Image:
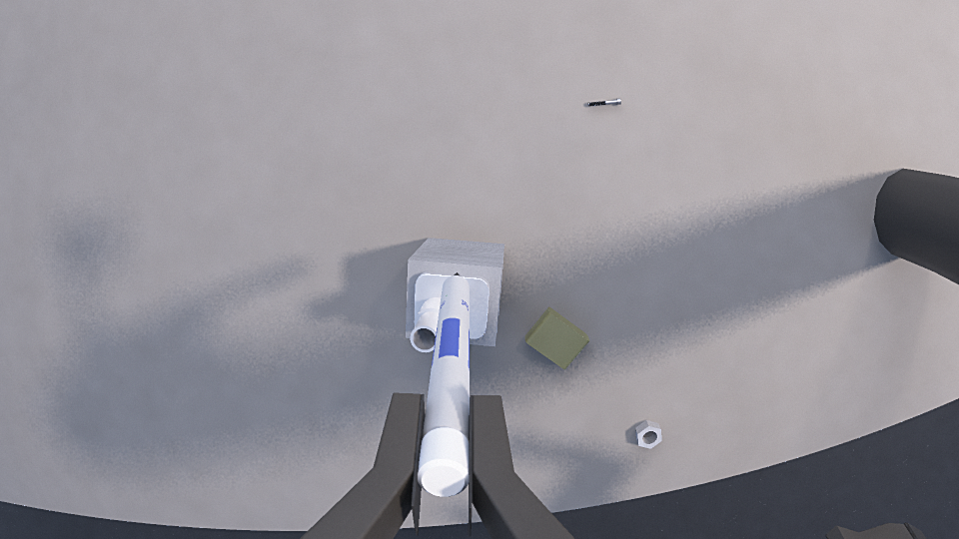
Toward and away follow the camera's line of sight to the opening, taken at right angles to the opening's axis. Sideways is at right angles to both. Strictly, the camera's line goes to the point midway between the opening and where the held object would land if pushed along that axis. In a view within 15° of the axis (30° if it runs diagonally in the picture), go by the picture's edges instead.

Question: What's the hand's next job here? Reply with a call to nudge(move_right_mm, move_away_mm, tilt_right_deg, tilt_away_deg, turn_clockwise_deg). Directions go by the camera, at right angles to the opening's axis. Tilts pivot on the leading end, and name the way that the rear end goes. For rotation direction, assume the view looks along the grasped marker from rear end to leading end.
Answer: nudge(-0.8, 42.8, -7, -3, 0)
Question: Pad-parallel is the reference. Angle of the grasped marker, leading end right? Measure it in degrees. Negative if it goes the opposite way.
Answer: 0.0
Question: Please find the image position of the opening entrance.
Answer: x=424, y=339
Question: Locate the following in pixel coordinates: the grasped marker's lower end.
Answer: x=456, y=273
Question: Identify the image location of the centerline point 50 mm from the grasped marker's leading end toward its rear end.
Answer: x=453, y=320
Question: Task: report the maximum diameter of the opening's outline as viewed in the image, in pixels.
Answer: 23 px
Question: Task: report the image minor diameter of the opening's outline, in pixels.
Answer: 21 px
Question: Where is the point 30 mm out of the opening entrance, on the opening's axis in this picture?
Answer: x=412, y=363
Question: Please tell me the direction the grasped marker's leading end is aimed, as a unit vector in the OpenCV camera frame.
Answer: [-0.02, -0.32, 0.95]
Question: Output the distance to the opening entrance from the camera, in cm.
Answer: 26.4 cm
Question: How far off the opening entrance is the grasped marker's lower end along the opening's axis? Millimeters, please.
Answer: 17.6 mm
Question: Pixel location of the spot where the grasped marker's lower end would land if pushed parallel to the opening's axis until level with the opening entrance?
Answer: x=461, y=264
